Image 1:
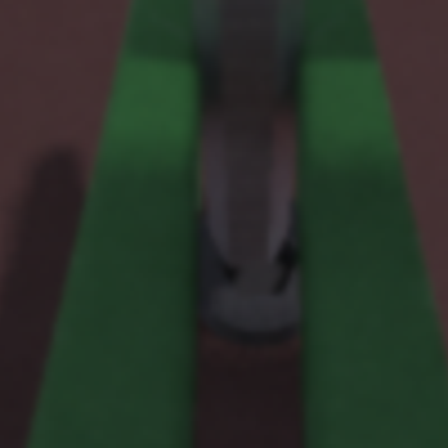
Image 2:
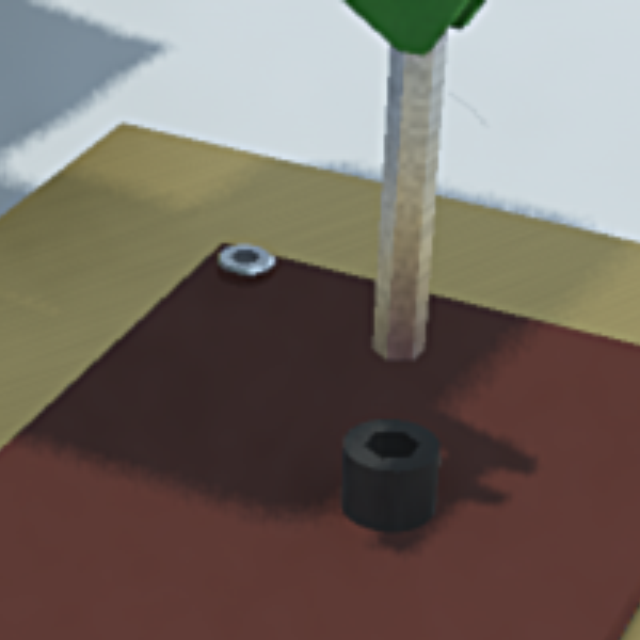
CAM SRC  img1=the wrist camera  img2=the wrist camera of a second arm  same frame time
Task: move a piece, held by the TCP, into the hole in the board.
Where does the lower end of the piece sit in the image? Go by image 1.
[248, 234]
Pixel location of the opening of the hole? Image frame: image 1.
[258, 260]
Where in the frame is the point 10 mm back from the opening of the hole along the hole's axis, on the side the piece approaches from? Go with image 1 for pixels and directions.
[259, 223]
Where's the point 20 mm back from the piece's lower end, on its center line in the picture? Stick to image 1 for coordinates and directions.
[248, 142]
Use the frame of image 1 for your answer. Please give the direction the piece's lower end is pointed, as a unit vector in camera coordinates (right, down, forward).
[0.00, 0.32, 0.95]
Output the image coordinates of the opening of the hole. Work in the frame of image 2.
[392, 444]
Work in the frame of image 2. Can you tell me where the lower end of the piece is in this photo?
[398, 351]
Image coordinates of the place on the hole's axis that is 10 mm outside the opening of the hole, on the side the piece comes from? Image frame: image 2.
[399, 335]
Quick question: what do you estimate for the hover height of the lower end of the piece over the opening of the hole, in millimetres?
8
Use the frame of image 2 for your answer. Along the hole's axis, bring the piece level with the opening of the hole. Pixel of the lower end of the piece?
[392, 440]
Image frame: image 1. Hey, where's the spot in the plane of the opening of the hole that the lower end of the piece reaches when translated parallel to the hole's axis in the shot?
[248, 264]
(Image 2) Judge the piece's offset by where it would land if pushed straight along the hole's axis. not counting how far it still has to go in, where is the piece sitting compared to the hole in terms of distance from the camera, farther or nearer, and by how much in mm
farther, 1 mm
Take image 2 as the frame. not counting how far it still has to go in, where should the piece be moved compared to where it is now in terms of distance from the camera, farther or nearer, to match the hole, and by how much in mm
nearer, 1 mm
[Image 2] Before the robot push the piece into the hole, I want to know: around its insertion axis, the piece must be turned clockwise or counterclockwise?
Counterclockwise
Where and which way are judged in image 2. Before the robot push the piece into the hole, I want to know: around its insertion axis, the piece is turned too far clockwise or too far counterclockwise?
Too far clockwise
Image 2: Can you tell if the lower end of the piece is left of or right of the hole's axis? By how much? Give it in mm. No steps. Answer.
0 mm
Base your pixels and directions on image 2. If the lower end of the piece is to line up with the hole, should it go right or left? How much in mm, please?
0 mm
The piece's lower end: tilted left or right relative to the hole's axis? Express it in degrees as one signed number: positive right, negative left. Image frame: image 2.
0
